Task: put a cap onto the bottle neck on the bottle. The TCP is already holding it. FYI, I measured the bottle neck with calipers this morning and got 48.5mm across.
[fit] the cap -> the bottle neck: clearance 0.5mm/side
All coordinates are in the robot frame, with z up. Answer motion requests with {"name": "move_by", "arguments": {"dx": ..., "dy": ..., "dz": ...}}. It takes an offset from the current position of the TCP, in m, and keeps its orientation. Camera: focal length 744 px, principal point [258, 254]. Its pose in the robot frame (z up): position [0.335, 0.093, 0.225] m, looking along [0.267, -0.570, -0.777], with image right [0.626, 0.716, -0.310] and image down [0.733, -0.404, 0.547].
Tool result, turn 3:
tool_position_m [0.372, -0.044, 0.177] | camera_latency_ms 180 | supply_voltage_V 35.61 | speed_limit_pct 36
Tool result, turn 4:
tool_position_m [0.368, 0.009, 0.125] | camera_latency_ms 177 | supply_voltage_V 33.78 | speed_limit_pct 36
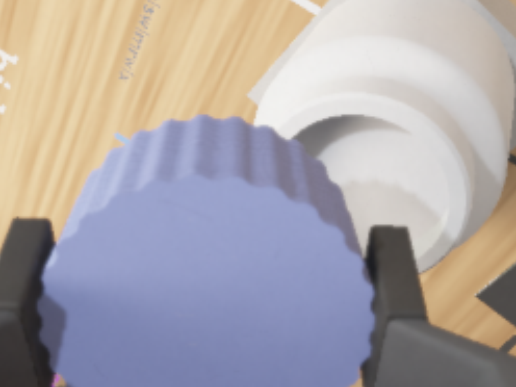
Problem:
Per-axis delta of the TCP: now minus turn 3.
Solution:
[-0.004, 0.053, -0.052]
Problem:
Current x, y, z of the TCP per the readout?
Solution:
[0.368, 0.009, 0.125]
